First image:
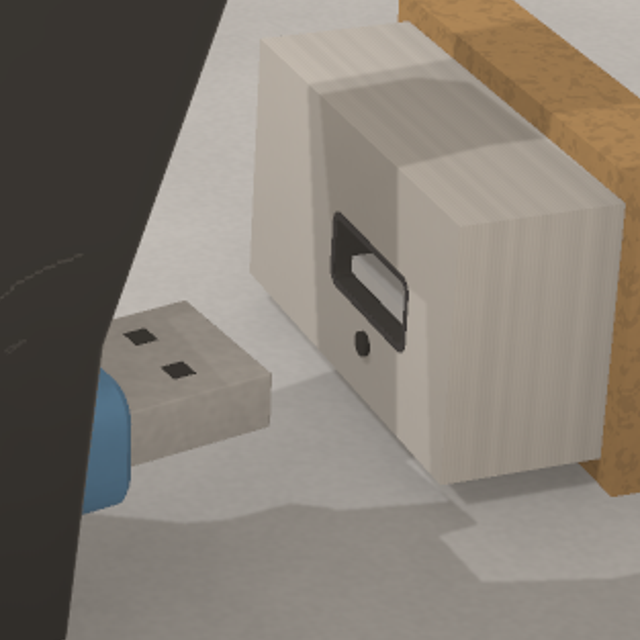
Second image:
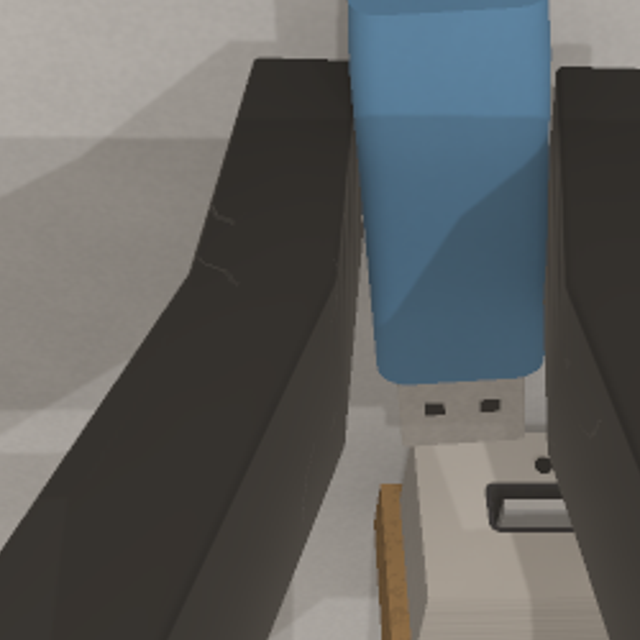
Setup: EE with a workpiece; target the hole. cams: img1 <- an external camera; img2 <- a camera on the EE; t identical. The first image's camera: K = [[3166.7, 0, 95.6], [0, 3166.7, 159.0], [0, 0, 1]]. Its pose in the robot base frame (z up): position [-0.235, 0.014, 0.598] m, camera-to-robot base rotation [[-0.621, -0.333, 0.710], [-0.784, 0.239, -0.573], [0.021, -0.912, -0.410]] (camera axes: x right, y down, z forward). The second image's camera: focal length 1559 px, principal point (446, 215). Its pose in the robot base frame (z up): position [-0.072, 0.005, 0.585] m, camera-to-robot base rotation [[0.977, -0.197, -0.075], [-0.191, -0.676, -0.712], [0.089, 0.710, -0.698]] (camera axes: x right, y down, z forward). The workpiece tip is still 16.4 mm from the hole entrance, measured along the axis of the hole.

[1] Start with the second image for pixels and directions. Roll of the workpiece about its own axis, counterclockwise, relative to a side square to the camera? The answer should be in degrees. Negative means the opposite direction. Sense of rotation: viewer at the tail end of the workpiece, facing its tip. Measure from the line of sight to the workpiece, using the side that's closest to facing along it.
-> 2.2
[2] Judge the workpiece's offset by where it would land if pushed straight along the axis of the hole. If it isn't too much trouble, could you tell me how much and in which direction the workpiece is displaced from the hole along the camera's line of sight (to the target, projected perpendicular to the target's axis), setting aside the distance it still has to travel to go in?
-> 5.6 mm toward the camera
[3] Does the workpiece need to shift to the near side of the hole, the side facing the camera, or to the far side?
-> far
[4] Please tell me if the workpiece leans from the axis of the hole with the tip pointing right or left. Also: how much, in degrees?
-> right, 9.2°
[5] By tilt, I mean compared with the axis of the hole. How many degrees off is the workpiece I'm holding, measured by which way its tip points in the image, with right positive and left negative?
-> 9.2°
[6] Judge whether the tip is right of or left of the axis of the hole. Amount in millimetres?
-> left, 10.9 mm
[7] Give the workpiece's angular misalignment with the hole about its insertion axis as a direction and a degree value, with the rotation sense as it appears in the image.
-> clockwise 1.9 deg
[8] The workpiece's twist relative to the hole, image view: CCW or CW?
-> CW
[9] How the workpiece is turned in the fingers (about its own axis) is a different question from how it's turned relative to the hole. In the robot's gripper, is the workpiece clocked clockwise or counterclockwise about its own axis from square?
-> counterclockwise
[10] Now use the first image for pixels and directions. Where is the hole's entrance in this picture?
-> (368, 281)
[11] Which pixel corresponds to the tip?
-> (228, 361)
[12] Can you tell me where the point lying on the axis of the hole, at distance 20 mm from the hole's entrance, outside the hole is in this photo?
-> (122, 316)
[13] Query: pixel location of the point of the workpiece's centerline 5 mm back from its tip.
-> (167, 378)
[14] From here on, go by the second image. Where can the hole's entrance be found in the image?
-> (550, 507)
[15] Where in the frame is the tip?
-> (462, 426)
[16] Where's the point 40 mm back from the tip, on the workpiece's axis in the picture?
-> (451, 115)
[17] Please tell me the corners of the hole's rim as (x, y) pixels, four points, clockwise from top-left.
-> (490, 487), (603, 487), (610, 527), (495, 527)
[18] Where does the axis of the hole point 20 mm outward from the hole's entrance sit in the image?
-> (586, 391)
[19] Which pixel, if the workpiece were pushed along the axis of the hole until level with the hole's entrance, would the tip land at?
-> (440, 521)
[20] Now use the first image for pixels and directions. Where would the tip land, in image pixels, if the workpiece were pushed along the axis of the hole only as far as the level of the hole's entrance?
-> (438, 330)
